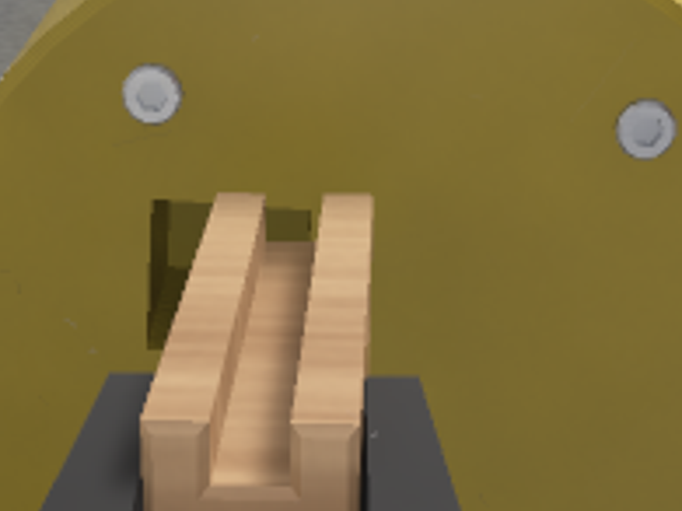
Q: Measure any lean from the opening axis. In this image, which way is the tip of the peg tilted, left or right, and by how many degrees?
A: Right, 2 degrees
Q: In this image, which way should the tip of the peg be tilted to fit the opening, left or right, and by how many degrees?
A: Left, 2 degrees
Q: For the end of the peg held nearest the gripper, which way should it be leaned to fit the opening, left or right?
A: right
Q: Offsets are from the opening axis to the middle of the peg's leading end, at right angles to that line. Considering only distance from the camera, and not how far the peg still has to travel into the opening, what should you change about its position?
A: Move it farther from the camera
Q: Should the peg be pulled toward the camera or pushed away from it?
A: pushed
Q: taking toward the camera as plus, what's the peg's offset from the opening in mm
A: +5.5 mm
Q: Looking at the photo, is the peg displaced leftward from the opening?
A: No
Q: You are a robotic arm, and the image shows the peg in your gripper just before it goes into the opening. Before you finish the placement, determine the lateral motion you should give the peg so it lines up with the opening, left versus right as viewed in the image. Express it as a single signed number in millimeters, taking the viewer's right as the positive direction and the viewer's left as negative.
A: -4.6 mm
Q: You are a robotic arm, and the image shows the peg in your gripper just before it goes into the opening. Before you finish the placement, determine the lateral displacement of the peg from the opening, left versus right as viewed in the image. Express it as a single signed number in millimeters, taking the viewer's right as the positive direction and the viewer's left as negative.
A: +4.6 mm
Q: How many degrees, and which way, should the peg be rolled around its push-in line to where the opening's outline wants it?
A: 4° clockwise.
